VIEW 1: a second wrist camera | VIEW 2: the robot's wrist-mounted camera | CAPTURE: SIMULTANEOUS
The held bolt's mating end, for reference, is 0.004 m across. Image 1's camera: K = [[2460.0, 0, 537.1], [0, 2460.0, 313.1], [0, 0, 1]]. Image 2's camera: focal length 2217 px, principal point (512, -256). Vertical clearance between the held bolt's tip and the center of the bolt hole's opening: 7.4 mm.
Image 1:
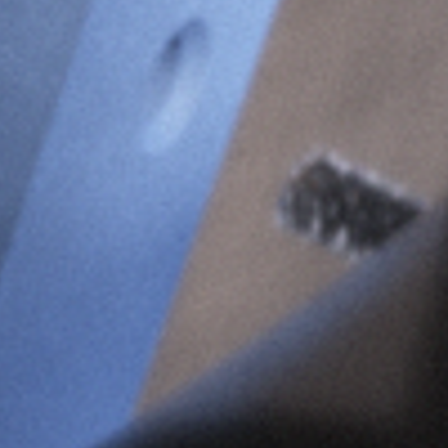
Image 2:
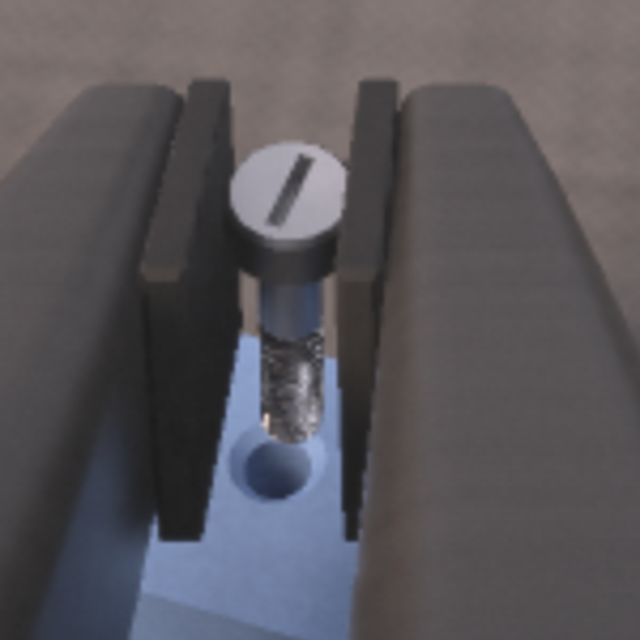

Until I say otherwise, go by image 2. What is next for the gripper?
Tilt the held bolt's tail end 2° to the left and 3° further from the camera, pivoting on its tip. Shift the held bolt 1.2 mm to the left and 2.0 mm further from the camera. Then push it straight in.
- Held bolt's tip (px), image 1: (298, 187)
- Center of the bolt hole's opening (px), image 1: (175, 87)
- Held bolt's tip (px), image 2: (291, 417)
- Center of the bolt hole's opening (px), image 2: (277, 460)
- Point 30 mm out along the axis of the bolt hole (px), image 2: (250, 157)
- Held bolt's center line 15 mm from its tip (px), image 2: (291, 275)
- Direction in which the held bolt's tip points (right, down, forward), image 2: [-0.06, 0.76, 0.65]
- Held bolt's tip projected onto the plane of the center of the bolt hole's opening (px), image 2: (297, 484)
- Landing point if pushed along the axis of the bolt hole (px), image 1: (149, 127)
